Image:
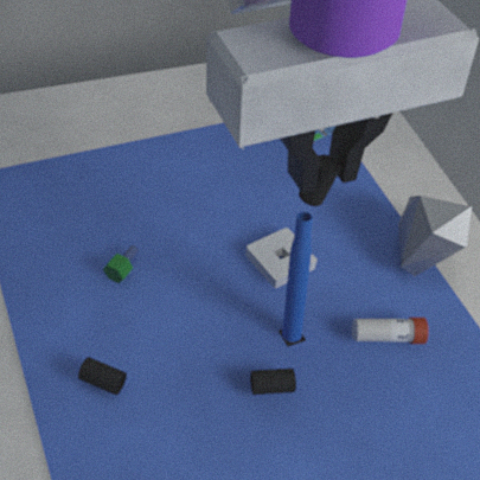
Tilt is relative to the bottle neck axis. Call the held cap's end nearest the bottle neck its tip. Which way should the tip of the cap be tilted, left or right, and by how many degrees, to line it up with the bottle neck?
Right, 17 degrees

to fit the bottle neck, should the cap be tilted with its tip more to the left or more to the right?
right

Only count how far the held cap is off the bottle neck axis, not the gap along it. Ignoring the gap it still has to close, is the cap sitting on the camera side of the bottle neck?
No

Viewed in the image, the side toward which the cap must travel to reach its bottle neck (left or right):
Left

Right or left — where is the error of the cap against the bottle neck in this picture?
Right

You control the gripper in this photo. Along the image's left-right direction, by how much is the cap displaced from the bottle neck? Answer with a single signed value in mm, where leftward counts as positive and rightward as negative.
-2.4 mm
